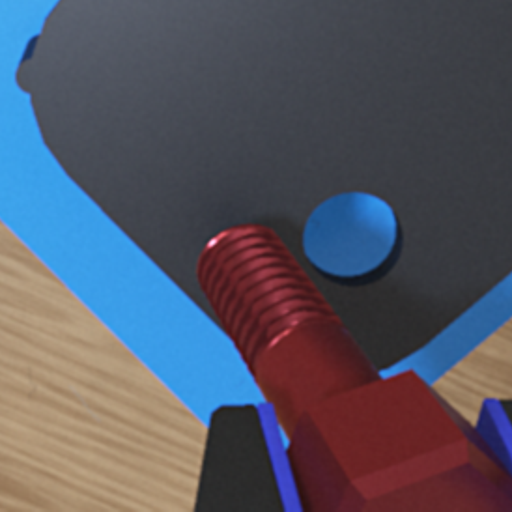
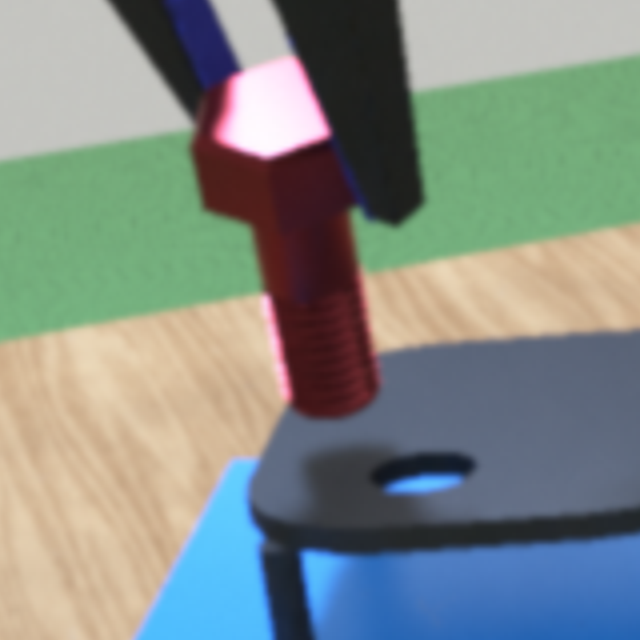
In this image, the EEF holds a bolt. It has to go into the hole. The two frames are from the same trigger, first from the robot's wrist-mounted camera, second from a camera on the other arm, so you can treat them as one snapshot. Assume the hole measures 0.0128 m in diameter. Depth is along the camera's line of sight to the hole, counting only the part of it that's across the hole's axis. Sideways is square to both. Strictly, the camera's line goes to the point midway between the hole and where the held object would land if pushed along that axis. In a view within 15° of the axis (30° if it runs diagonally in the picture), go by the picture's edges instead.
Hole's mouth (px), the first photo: x=353, y=239
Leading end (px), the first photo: x=239, y=261
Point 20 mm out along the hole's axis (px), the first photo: x=399, y=311
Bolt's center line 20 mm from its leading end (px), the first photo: x=314, y=377
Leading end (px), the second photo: x=333, y=391
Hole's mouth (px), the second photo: x=423, y=470
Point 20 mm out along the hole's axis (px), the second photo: x=401, y=306
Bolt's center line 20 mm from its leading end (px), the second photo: x=307, y=257
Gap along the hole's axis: 7.0 mm
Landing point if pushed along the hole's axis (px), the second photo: x=340, y=445
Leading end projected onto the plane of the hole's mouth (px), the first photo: x=231, y=239
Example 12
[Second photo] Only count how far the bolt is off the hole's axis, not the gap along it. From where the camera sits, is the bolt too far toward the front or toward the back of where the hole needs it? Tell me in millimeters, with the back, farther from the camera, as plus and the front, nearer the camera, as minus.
+12.6 mm
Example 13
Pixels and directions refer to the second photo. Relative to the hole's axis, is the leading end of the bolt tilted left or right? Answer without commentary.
Right
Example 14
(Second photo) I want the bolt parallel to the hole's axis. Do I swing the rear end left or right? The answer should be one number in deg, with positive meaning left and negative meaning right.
-2
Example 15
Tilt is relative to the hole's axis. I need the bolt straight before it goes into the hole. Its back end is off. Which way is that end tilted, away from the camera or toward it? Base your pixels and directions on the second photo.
Toward the camera.
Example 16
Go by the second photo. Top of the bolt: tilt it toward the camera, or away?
Away
